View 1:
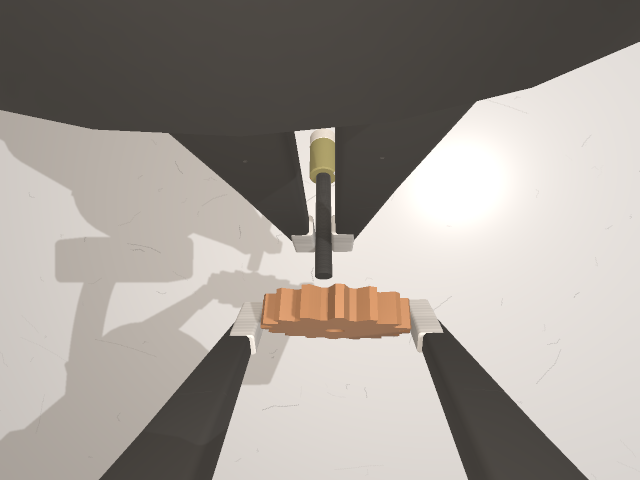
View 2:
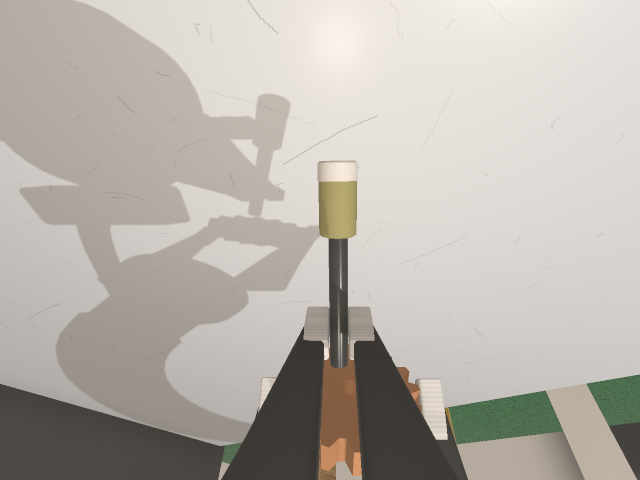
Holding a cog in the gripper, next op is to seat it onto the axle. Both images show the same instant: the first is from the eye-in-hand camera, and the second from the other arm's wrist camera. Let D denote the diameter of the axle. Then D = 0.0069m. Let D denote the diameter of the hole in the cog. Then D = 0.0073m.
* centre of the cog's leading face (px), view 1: x=335, y=302
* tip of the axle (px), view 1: x=323, y=276
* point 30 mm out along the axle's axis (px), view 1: x=323, y=357
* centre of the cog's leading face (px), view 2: x=350, y=387
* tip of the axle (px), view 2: x=339, y=362
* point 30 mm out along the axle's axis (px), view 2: x=339, y=430
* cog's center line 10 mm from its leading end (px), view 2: x=349, y=407
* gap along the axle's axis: 11 mm
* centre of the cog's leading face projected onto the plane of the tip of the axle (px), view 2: x=350, y=362
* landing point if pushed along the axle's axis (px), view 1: x=335, y=276
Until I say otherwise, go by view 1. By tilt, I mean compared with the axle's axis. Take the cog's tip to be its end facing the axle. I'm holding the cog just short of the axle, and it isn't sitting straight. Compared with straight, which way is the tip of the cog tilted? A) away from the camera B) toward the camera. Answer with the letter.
B
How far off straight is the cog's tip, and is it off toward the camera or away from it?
6°, toward the camera
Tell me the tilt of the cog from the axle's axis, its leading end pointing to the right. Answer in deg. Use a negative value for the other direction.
+2
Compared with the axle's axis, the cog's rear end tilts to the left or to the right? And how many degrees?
2 degrees left
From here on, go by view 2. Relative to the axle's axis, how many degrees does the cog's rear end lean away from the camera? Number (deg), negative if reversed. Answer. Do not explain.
+6
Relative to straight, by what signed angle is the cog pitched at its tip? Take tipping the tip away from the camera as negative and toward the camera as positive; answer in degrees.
+6°
